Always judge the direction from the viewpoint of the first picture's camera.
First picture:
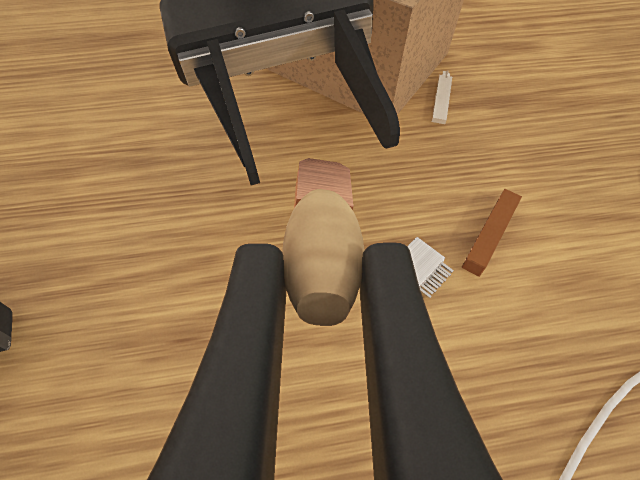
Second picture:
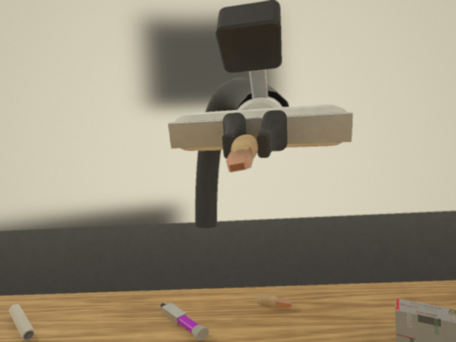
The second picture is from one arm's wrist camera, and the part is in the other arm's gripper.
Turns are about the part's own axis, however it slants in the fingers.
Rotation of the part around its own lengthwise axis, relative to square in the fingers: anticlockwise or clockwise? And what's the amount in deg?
Clockwise, 10°
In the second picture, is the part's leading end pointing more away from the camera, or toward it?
Toward
